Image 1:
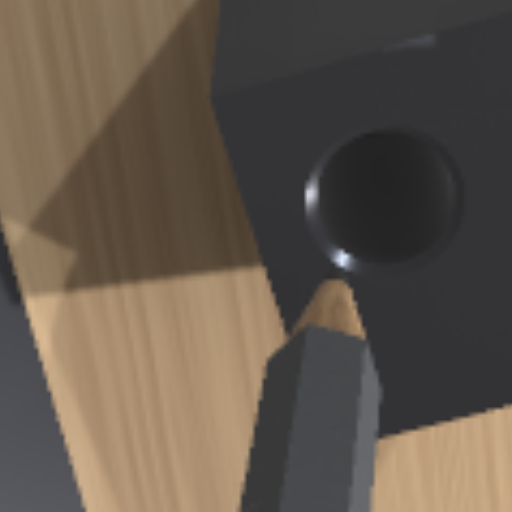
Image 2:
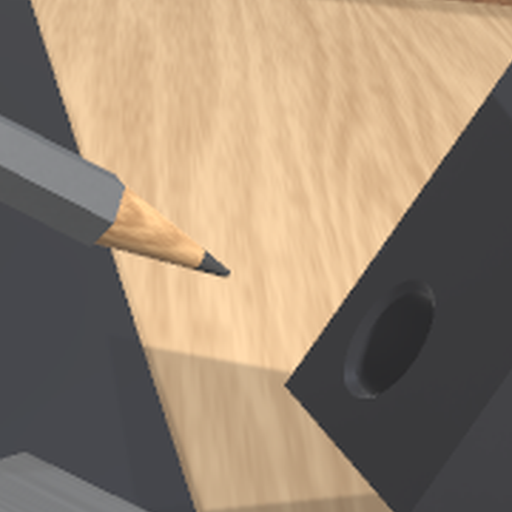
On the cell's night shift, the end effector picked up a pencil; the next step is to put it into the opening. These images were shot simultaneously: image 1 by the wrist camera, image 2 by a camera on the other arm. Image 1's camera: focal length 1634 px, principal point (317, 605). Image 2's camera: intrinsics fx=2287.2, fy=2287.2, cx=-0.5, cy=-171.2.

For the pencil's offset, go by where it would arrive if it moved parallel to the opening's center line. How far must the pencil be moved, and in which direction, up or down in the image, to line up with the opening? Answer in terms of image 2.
4.1 mm up

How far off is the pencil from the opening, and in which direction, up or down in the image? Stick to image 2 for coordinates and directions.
4.1 mm down

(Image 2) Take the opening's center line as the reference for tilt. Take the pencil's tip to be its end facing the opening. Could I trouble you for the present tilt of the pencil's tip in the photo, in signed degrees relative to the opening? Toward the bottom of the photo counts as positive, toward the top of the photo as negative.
-6°

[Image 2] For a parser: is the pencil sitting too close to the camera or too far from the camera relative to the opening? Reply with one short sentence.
It is too far from the camera.

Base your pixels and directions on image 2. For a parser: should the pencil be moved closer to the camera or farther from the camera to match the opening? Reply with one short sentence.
It should be moved closer to the camera.
